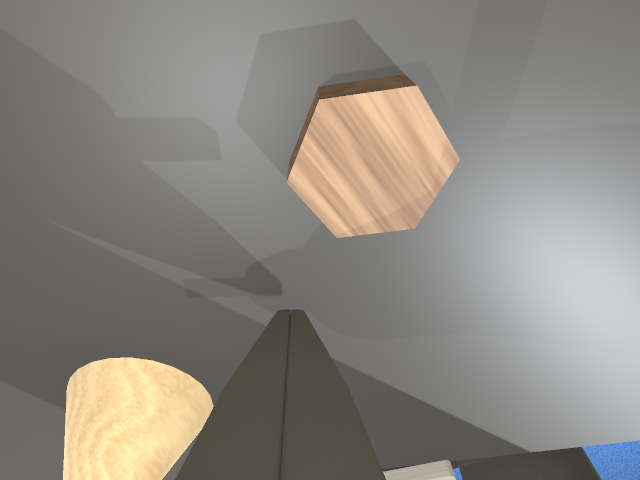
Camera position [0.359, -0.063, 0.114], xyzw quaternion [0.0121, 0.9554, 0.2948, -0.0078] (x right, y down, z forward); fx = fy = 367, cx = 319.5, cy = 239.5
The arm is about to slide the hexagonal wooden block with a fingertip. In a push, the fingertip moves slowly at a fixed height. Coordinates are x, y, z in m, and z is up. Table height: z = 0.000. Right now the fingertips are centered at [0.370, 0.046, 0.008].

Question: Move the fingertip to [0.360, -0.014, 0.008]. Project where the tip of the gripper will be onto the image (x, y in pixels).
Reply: [313, 177]

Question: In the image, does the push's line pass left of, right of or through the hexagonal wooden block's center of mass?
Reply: Left of it

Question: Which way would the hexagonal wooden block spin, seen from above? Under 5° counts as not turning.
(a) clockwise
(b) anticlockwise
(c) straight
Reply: a

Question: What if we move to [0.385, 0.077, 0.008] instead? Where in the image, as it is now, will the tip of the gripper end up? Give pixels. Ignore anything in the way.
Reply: [262, 364]
